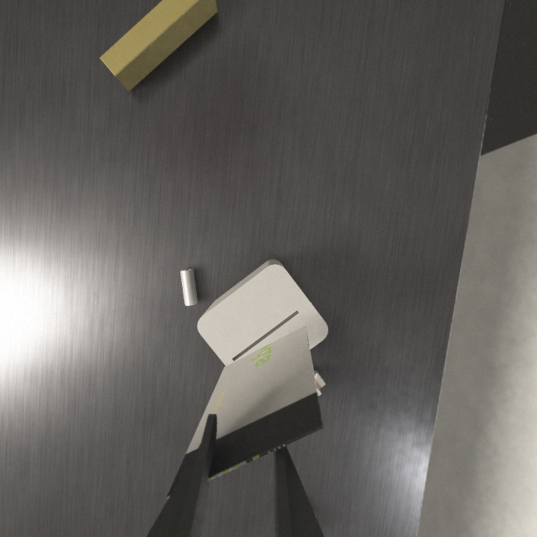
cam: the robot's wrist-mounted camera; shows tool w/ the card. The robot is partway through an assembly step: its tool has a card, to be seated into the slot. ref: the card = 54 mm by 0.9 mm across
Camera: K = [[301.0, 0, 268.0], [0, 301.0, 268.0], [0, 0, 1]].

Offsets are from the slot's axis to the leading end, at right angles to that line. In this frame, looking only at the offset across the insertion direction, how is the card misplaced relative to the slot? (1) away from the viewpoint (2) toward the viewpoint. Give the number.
2

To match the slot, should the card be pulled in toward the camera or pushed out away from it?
Pushed out

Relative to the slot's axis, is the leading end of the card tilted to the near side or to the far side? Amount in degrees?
Near side, 3 degrees

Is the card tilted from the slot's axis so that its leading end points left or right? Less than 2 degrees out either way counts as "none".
Right

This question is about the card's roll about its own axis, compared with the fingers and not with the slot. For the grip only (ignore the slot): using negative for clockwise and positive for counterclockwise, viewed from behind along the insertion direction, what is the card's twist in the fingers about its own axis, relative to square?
30°

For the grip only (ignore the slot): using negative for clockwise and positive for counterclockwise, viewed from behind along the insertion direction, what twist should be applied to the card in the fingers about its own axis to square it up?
-30°

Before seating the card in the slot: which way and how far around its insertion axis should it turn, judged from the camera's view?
counterclockwise 8°

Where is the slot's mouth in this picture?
(265, 336)

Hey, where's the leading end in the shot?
(264, 347)

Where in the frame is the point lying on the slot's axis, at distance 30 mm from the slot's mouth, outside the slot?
(265, 352)

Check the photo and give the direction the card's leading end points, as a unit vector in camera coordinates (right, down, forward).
[0.06, -0.15, 0.99]

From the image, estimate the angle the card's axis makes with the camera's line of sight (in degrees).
24 degrees

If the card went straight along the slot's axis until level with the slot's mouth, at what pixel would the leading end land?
(264, 332)

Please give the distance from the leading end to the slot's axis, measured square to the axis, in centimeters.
0.28 cm
